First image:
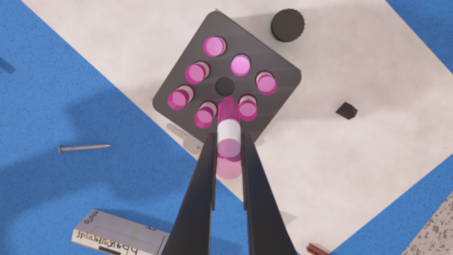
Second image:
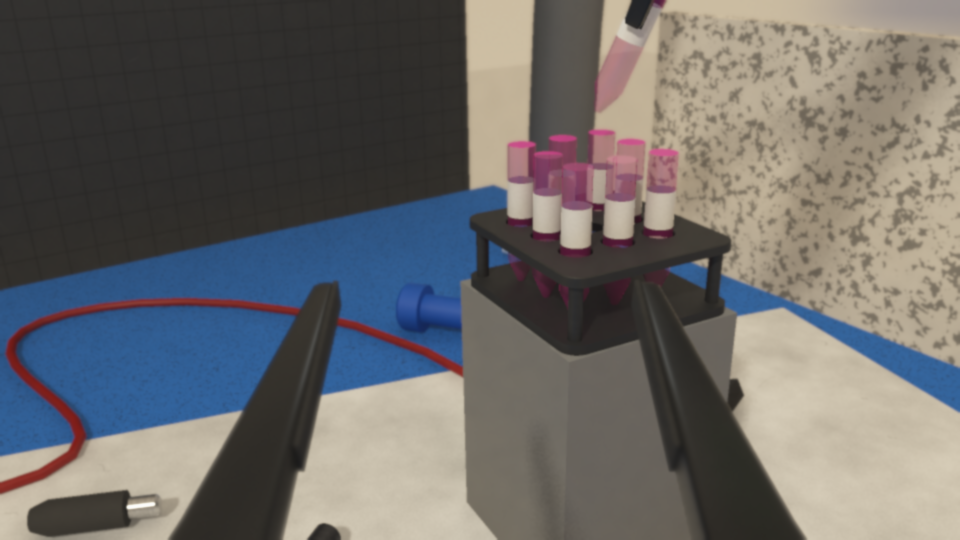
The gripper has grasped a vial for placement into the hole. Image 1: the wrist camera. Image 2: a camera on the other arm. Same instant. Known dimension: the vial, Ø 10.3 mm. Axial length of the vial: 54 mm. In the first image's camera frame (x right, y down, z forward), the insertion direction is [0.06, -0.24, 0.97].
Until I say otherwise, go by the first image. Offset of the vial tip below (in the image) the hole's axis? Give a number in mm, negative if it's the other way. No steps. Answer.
0

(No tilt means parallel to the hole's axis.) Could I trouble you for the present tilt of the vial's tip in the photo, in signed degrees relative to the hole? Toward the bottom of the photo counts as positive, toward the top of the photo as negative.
-22.3°

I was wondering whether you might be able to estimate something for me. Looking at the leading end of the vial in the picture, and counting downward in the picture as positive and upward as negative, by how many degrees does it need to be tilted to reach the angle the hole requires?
+22.3°

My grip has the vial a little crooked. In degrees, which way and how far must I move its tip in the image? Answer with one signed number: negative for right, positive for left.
-2.9°

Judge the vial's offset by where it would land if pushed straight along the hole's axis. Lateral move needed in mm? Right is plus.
-5 mm

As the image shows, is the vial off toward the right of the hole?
Yes
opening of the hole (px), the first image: (224, 86)
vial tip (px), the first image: (228, 97)
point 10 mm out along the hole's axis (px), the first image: (223, 88)
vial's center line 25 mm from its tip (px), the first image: (229, 126)
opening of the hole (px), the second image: (588, 226)
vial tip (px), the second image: (597, 111)
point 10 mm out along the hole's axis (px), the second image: (589, 201)
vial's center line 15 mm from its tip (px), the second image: (615, 73)
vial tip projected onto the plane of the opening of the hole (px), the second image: (593, 222)
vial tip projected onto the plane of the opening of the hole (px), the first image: (232, 87)

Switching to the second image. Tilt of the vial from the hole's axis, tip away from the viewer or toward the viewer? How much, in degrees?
away, 4.6 degrees

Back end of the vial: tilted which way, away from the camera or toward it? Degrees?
Toward the camera, 4.6°
